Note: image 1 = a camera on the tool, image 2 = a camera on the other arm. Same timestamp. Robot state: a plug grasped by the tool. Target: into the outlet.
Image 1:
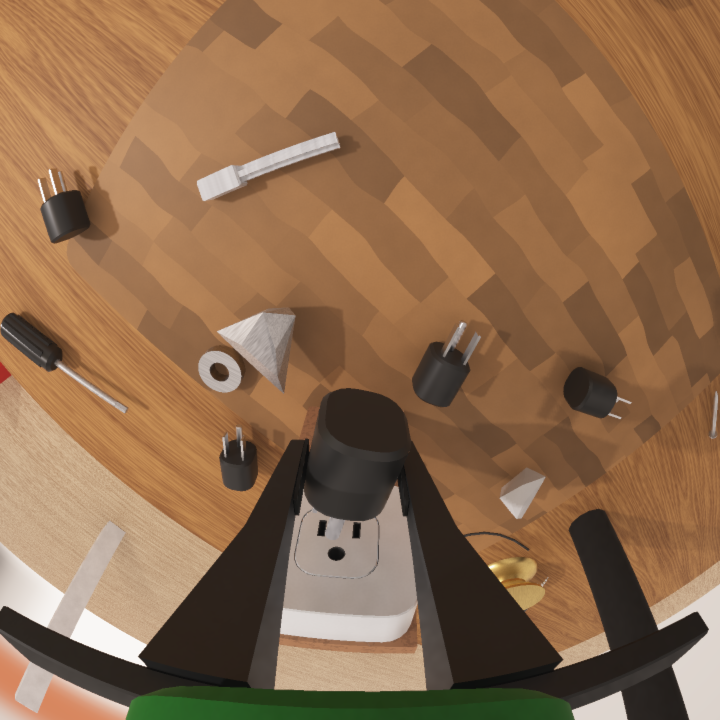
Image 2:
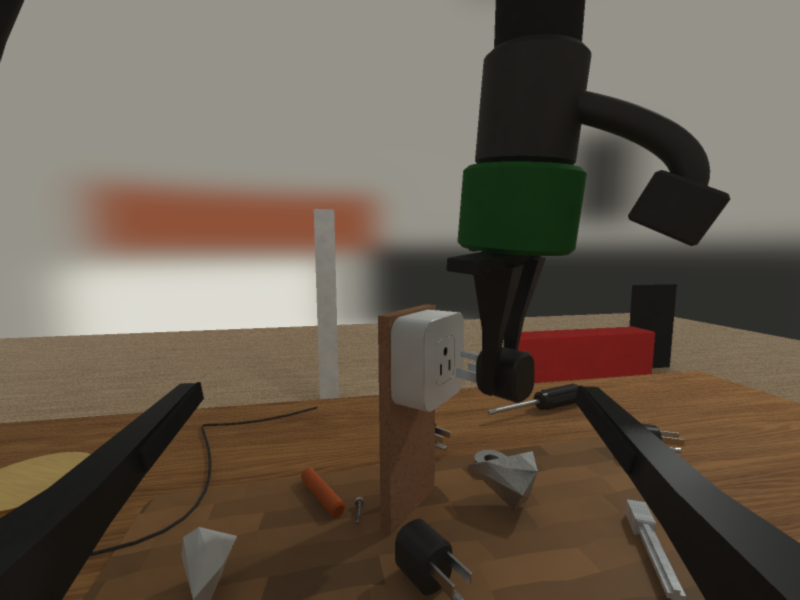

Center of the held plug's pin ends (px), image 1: [332, 521]
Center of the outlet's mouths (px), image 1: [338, 540]
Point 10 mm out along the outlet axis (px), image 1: [337, 523]
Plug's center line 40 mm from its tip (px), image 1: [361, 433]
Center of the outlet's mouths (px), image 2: [445, 359]
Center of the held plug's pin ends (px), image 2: [462, 361]
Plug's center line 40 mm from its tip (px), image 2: [516, 376]
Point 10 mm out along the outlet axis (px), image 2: [459, 362]
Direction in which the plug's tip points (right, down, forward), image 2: [-0.68, -0.09, 0.72]
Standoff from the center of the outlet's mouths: 11.5 mm
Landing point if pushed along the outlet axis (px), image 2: [446, 359]
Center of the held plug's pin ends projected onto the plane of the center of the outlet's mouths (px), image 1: [333, 540]
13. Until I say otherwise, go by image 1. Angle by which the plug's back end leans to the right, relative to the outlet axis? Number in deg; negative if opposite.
13
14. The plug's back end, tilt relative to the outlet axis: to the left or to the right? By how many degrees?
Right, 13°
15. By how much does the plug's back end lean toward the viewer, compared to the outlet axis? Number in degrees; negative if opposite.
2
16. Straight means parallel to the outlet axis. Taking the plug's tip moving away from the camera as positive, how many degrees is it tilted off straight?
2°
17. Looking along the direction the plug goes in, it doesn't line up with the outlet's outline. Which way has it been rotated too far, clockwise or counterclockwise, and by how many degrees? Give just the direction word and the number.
counterclockwise 4
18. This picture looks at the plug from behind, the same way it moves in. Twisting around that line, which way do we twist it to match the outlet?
Clockwise.
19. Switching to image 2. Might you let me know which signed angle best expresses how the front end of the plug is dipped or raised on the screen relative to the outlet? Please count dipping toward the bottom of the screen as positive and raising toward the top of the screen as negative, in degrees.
-4°
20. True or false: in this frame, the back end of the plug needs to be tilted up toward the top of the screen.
True
